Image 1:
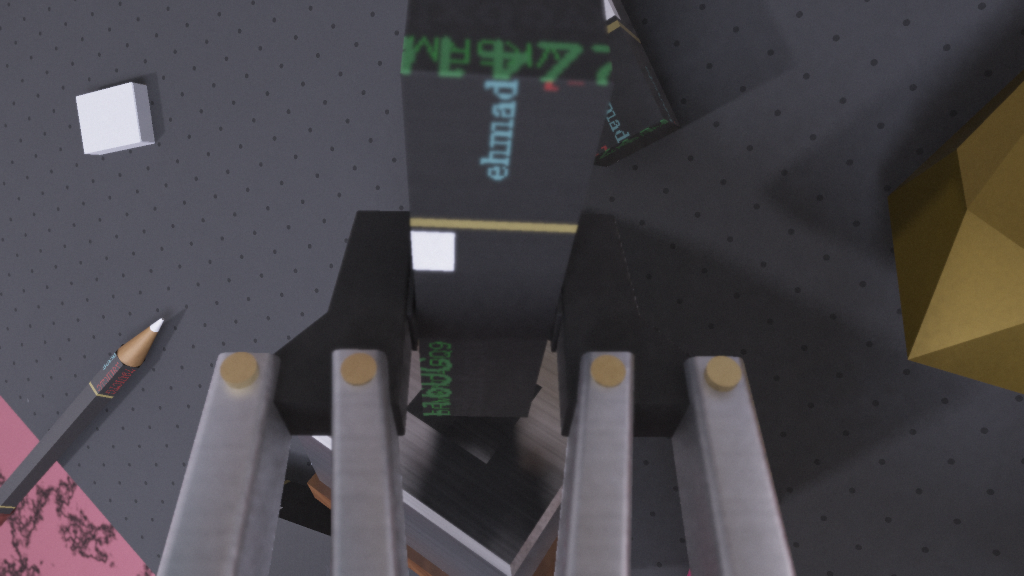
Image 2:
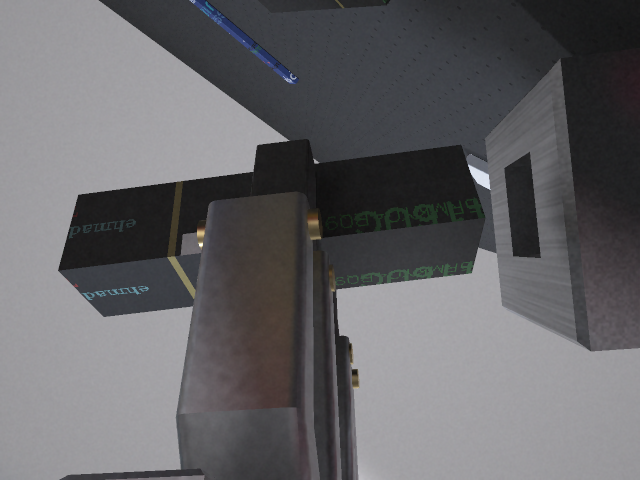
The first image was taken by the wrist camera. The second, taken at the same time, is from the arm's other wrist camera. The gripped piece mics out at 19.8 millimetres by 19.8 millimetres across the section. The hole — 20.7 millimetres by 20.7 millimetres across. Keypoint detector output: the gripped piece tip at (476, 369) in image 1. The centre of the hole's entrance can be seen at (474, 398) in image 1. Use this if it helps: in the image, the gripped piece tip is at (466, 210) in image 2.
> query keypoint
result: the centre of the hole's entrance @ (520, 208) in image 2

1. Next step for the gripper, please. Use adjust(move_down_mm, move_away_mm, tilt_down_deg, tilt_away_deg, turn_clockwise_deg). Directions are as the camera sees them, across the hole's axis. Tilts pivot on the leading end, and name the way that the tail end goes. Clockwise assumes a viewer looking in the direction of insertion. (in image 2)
adjust(0.9, 0.0, -1, 4, 35)
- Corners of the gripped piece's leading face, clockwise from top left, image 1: (428, 323), (525, 326), (527, 417), (423, 415)
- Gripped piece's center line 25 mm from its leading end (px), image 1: (482, 305)
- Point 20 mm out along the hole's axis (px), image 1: (473, 349)
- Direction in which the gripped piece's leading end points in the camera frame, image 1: [-0.08, 0.53, 0.85]
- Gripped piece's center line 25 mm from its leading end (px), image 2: (351, 224)
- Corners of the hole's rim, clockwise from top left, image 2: (504, 168), (529, 151), (540, 258), (513, 256)
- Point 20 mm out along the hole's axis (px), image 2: (425, 218)
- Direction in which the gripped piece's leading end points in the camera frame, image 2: [0.99, -0.12, -0.05]
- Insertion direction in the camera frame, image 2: [0.99, -0.10, -0.12]
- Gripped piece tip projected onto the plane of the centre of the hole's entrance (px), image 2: (520, 204)
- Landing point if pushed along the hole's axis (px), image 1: (476, 395)

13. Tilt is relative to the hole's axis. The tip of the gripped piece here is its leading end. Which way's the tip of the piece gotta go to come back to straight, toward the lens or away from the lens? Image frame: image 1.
Toward

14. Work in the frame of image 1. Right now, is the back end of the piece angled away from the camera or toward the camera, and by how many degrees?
Toward the camera, 4 degrees
